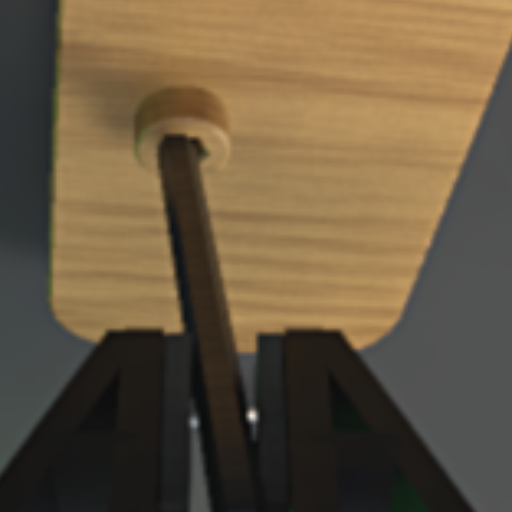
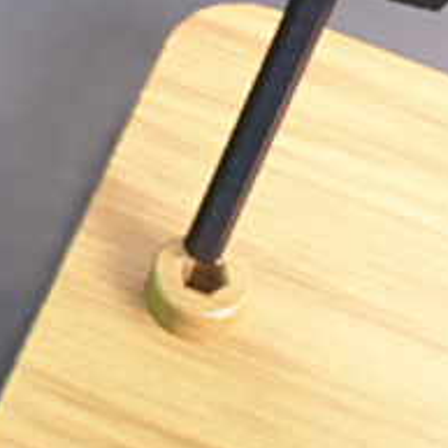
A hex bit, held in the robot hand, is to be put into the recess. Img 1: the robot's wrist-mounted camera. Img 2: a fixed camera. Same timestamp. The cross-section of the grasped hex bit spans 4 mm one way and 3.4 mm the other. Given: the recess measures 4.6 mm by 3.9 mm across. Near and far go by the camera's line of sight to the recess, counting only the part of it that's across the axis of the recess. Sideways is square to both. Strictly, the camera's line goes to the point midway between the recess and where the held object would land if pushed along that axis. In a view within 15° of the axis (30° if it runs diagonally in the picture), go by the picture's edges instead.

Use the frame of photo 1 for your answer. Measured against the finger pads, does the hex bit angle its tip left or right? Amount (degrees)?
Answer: 6° left

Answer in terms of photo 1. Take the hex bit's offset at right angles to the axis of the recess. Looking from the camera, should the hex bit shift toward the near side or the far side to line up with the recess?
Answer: Far side

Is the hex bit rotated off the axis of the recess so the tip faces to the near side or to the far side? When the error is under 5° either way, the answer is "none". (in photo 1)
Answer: far side

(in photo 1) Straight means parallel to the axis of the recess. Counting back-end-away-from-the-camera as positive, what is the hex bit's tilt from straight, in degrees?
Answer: -20 degrees

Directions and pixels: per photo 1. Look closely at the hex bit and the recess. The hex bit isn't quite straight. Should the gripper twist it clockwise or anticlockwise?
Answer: clockwise

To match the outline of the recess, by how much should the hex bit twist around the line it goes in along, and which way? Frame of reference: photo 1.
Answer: Clockwise, 7°.

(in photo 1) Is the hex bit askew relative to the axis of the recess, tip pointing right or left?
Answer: left

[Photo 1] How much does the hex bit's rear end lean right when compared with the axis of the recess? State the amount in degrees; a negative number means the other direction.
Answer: 5

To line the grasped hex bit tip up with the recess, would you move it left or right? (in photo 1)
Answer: right

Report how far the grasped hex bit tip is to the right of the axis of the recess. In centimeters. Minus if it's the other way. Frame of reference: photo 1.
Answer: -0.1
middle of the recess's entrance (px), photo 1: (182, 152)
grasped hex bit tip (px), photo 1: (175, 147)
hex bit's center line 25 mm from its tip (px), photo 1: (199, 285)
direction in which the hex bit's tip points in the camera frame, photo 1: [-0.10, -0.66, 0.74]
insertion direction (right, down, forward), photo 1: [-0.02, -0.88, 0.47]
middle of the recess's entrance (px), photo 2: (202, 272)
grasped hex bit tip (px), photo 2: (200, 253)
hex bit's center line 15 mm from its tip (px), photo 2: (254, 130)
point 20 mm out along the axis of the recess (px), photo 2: (245, 151)
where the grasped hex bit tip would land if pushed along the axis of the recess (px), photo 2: (199, 257)
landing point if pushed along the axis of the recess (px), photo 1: (175, 142)

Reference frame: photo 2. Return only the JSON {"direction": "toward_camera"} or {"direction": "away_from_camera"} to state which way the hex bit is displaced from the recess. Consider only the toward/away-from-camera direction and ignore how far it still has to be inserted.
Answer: {"direction": "away_from_camera"}

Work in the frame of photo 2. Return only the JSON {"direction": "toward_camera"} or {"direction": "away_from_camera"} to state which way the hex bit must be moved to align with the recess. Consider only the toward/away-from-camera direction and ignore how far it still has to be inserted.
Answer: {"direction": "toward_camera"}
